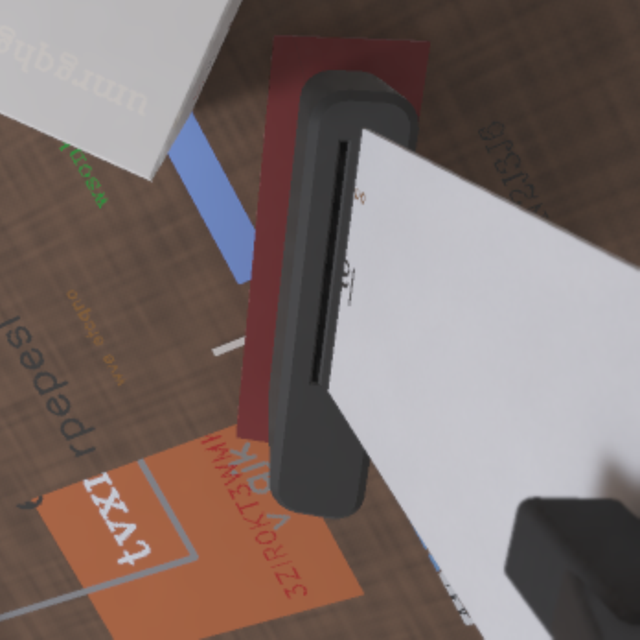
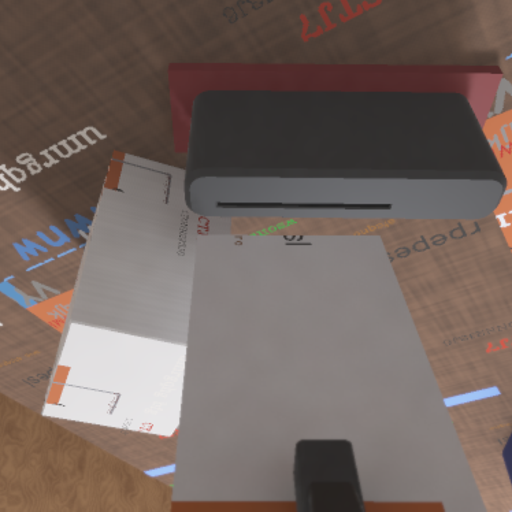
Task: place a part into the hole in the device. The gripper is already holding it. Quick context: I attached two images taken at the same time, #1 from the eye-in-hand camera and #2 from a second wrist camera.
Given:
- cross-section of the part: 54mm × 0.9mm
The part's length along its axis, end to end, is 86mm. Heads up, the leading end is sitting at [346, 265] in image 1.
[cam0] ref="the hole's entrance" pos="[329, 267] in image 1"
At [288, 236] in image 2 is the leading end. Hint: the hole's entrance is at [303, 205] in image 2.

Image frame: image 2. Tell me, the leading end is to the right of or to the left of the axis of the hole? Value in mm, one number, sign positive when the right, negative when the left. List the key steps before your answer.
Leading end at [288, 236], hole at [303, 205]
Gap along the axis ≈ 14.2 mm
Pushed straight in, it lands at [286, 202]
Its miss has a component of 17.0 px to the left
Scale that way ≈ 3.19 px/mm
Offset = 17.0 / 3.19 = 5.3 mm
Final answer: -5.3
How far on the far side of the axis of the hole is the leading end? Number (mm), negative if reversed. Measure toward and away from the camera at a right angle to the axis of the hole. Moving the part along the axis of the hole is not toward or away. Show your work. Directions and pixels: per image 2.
Image 2: leading end at [288, 236], hole at [303, 205]
Image 1: leading end at [346, 265], hole at [329, 267]
Let g be the gap along the axis, d the offset away from image 2's camera, and s the offset to the right in image 2
s ≈ -5.3 mm
In image 2 it looks 8.5 mm out along the axis: 0.71 g + 0.7 d + 0.01 s = 8.5
In image 1 it looks 3.2 mm across the axis (right is positive): -0.98 d - 0.18 s = 3.2
Solving: g = 14.3 mm, d = -2.3 mm
Final answer: -2.3
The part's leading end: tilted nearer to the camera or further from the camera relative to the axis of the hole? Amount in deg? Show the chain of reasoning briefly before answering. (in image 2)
Leading end at [288, 236]
50 mm back along its center line: [307, 364]
If it were straight, that would be at [300, 396]
The difference has a component of 25.7 px nearer to the camera
At about 2.19 px/mm, that's 25.7 / 2.19 = 11.7 mm
Its rear end leans asin(11.7 / 50) = 14° that way, so its leading end points further from the camera
Final answer: 14° further
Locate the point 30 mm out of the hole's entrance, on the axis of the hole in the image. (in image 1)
[342, 324]
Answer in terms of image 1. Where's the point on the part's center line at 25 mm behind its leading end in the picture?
[400, 321]
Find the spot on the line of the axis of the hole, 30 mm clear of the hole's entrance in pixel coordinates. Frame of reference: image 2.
[311, 282]
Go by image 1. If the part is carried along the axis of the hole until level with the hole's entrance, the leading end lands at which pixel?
[340, 243]
